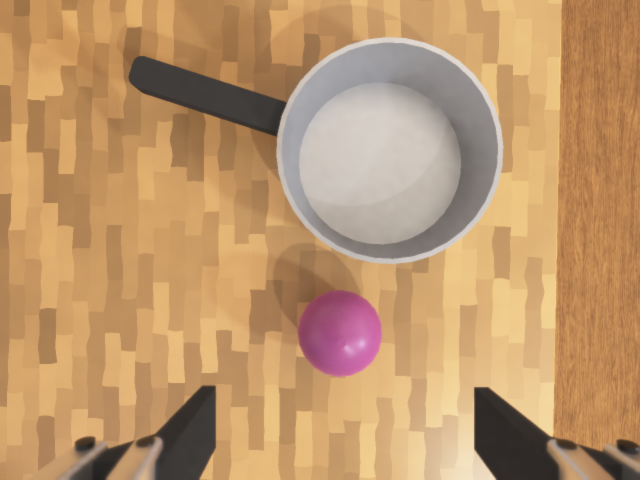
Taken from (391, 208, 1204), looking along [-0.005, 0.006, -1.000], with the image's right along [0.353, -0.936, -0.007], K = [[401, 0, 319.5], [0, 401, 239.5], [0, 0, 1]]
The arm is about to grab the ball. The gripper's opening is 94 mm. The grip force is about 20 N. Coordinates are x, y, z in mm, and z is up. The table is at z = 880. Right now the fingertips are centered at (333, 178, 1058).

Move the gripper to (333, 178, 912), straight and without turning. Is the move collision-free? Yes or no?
Yes

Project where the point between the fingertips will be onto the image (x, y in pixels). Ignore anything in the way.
(333, 328)

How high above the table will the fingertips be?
32 mm
